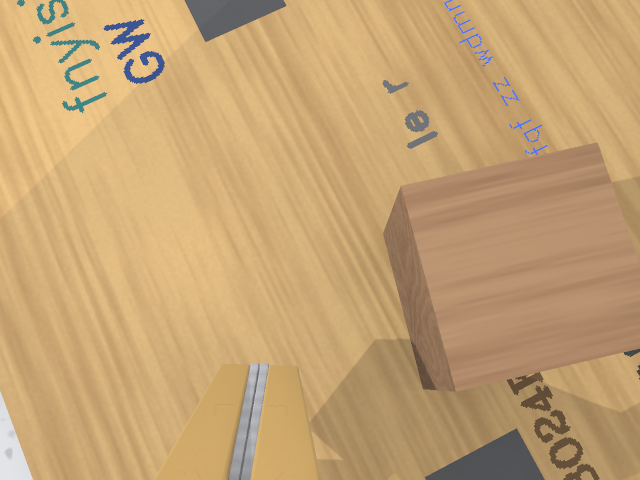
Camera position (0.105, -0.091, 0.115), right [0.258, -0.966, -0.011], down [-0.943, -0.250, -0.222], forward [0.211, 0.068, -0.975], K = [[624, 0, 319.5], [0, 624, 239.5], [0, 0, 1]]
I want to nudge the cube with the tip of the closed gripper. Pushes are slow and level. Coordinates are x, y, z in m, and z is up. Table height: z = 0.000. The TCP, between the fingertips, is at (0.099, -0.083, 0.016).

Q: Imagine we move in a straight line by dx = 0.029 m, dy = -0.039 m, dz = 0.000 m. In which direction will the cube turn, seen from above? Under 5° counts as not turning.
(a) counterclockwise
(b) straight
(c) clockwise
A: a

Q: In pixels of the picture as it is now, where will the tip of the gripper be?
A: (543, 290)

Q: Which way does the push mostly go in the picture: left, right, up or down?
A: right

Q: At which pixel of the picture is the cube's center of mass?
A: (501, 278)
